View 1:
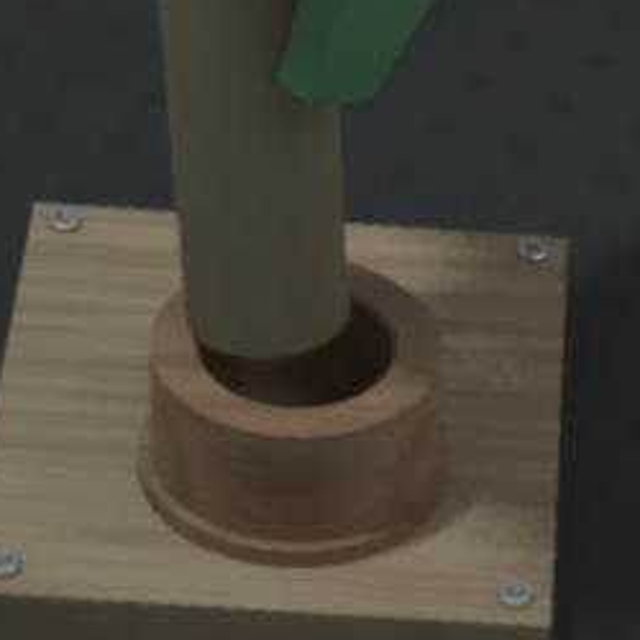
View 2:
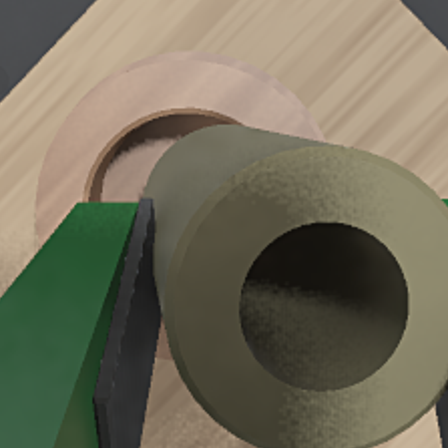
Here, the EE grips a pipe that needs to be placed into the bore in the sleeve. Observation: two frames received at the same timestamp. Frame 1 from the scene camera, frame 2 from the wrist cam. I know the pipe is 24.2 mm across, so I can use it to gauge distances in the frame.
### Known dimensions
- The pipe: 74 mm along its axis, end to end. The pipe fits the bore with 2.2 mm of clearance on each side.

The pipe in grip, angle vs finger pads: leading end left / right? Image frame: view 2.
left
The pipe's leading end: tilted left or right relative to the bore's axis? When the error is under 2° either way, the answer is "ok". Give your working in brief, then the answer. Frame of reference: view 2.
Leading end at (228, 211)
50 mm back along its center line: (279, 262)
If it were straight, that would be at (230, 265)
The difference has a component of 49.5 px right
At about 10.42 px/mm, that's 49.5 / 10.42 = 4.8 mm
Its rear end leans asin(4.8 / 50) = 6° that way, so its leading end points left
Answer: left
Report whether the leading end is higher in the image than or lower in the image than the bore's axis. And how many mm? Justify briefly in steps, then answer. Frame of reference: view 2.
Leading end at (228, 211), bore at (187, 214)
Gap along the axis ≈ 3.0 mm
Pushed straight in, it lands at (228, 209)
Its miss has a component of 5.1 px up in the image
Scale that way ≈ 6.98 px/mm
Offset = 5.1 / 6.98 = 0.7 mm
Answer: 0.7 mm higher
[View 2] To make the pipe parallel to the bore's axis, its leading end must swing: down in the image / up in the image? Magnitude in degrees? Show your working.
Leading end at (228, 211)
50 mm back along its center line: (279, 262)
If it were straight, that would be at (230, 265)
The difference has a component of 2.4 px up in the image
At about 10.31 px/mm, that's 2.4 / 10.31 = 0.2 mm
Its rear end leans asin(0.2 / 50) = 0° that way
Answer: 0°
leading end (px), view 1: (267, 311)
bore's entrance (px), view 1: (296, 344)
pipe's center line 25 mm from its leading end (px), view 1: (257, 167)
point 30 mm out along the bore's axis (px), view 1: (299, 179)
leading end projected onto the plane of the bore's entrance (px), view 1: (267, 327)
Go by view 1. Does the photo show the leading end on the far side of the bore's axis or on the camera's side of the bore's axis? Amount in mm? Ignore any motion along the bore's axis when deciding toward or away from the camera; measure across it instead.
3.9 mm to the far side
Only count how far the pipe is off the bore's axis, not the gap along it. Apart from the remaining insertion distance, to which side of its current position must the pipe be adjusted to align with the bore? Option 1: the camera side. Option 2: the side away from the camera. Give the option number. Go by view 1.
1
